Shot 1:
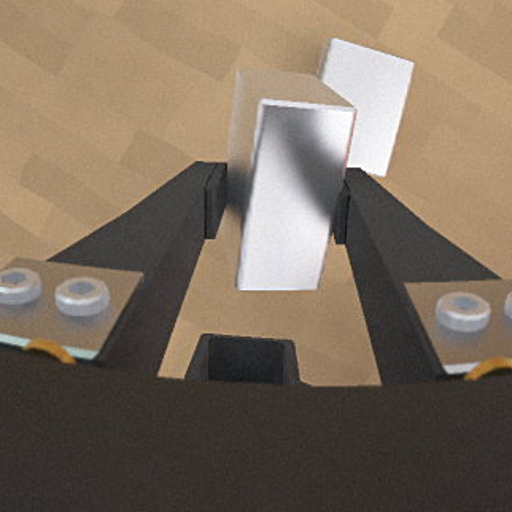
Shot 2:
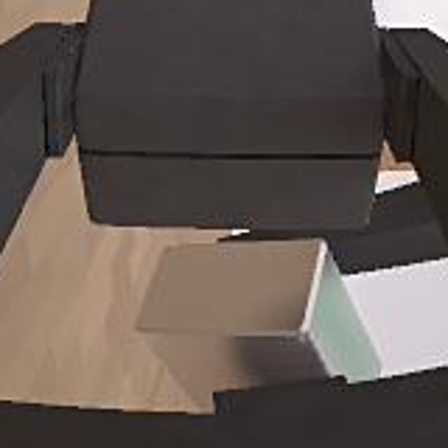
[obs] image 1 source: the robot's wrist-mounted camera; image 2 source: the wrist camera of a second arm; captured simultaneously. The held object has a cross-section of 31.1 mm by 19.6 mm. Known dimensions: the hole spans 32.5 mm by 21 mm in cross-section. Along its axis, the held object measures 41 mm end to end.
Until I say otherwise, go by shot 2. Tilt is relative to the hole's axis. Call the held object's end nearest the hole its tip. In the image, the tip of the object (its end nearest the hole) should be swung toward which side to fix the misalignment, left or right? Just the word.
right
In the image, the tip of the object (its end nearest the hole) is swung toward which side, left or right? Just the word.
left
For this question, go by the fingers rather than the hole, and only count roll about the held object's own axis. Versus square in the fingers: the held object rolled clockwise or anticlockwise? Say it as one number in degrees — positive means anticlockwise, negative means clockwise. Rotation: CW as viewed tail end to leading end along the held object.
13
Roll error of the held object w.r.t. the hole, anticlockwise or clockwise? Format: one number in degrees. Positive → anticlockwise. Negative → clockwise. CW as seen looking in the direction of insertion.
14
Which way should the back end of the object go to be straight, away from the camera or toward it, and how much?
Away from the camera, 4 degrees.
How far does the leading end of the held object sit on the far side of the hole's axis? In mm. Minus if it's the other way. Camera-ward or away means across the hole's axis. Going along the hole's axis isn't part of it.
-3.1
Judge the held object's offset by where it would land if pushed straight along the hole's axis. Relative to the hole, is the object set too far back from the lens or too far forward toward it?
Too far forward toward the lens, 3.1 mm.
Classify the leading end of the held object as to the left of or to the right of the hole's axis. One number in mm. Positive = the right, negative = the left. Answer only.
0.0
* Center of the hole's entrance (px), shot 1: (244, 361)
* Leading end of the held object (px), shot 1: (265, 254)
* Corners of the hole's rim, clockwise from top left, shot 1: (210, 336), (284, 342), (289, 392), (194, 384)
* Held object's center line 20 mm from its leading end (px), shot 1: (277, 178)
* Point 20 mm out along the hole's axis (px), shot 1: (250, 286)
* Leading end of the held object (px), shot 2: (228, 284)
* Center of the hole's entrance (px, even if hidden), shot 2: (229, 158)
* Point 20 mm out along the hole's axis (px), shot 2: (228, 240)
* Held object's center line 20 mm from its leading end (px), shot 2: (266, 347)
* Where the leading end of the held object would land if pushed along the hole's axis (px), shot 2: (229, 174)
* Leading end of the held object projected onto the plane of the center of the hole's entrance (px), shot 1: (257, 362)
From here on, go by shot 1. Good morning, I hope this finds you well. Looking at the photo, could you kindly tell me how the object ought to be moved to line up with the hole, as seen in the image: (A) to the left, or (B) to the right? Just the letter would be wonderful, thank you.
A
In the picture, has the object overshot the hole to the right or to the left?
It has overshot to the right.
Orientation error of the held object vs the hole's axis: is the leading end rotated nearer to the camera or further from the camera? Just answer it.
Further
